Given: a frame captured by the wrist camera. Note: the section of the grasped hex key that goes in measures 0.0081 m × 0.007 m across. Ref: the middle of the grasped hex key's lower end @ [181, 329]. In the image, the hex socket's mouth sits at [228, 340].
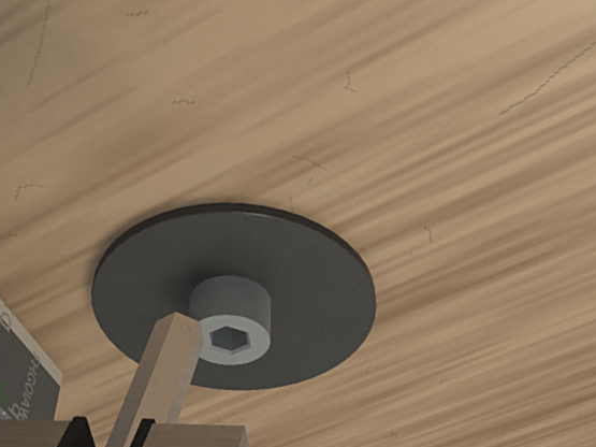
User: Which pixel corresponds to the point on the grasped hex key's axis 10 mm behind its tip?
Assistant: [165, 372]

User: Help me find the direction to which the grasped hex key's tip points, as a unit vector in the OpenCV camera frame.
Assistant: [0.03, -0.65, 0.76]

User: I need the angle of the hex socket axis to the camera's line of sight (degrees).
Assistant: 53

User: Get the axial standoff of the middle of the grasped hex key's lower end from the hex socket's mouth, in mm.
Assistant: 25.0

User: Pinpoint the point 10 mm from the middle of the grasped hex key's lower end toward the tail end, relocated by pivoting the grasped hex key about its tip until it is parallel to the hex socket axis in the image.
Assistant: [176, 380]

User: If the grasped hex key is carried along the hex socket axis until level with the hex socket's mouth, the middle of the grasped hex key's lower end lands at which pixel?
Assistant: [192, 219]

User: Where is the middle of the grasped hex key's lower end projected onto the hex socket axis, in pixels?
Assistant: [222, 443]

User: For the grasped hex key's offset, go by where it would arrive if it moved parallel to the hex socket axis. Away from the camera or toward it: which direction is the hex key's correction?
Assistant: Away from the camera.

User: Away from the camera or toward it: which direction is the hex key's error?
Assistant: Toward the camera.

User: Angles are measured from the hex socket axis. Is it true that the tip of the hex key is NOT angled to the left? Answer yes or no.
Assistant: yes

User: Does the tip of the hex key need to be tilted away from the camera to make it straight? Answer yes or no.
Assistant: no

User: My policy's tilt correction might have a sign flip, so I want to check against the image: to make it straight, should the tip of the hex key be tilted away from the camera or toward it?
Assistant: The tip should be tilted toward the camera.
